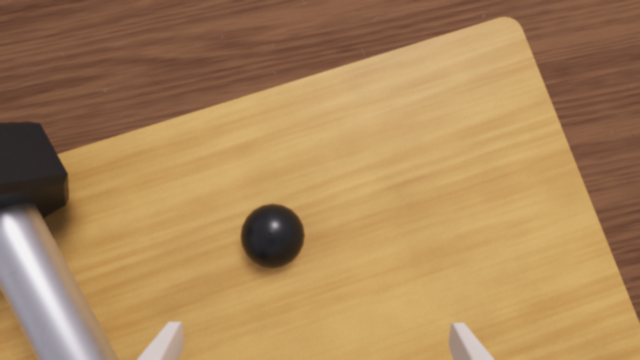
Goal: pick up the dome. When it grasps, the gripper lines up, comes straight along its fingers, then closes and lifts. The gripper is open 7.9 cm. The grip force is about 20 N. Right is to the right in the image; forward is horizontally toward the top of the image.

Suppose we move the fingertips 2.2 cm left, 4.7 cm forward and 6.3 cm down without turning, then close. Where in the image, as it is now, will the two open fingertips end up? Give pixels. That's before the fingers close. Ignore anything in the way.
[177, 194] and [355, 195]

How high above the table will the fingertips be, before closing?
1.3 cm

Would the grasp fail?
Yes.
